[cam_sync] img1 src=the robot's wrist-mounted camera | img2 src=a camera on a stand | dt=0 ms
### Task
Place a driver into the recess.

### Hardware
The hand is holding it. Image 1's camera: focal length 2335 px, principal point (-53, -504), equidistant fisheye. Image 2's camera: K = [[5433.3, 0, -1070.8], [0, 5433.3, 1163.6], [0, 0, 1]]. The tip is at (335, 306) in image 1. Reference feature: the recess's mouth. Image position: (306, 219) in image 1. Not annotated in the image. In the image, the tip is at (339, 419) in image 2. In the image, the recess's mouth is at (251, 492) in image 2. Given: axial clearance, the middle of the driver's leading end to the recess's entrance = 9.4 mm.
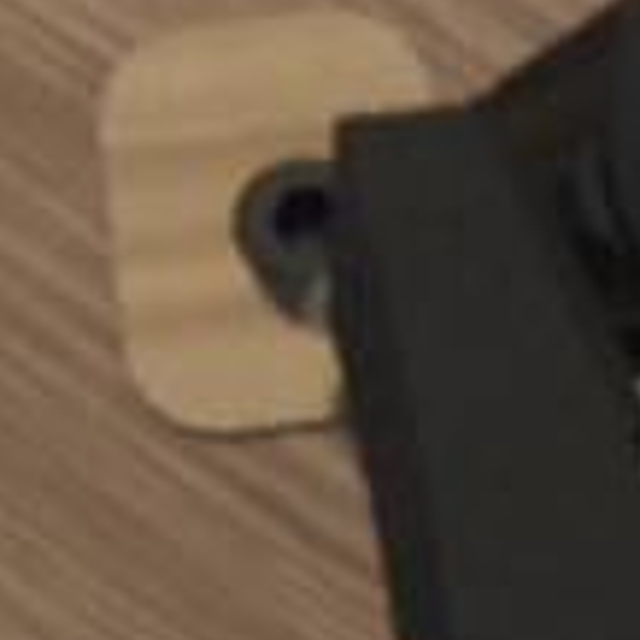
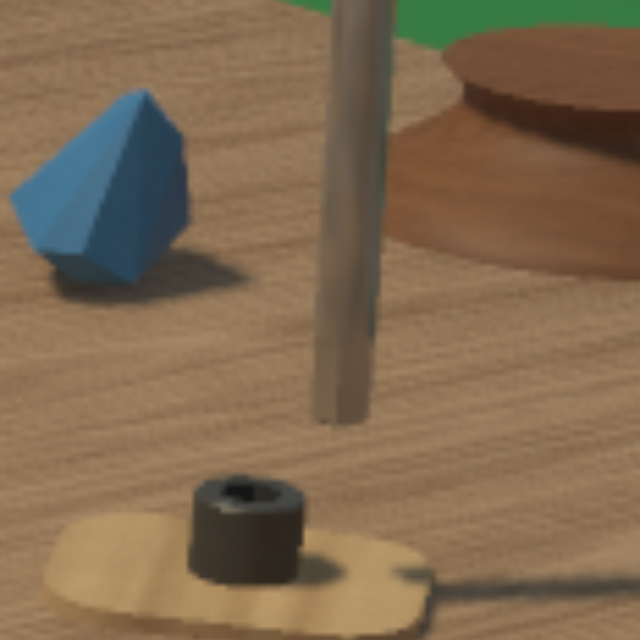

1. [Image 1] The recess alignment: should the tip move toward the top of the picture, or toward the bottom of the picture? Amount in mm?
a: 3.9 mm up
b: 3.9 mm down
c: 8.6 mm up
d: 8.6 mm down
c

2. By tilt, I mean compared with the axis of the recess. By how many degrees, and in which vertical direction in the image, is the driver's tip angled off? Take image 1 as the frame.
3° down

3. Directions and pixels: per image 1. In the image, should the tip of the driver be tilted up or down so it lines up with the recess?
up

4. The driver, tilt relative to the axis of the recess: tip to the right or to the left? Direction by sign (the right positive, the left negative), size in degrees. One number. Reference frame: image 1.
0

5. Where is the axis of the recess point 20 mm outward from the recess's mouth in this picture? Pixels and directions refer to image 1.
(340, 211)

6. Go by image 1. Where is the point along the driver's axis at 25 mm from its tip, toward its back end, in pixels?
(384, 290)

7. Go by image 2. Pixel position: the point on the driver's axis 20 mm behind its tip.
(350, 244)

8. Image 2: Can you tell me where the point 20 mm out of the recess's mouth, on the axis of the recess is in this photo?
(270, 320)

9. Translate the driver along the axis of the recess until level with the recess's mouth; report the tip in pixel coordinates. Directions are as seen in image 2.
(330, 499)

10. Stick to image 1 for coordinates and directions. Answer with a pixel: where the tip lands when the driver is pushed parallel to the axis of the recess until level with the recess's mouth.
(319, 306)

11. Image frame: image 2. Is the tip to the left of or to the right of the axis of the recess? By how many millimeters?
8.7 mm right
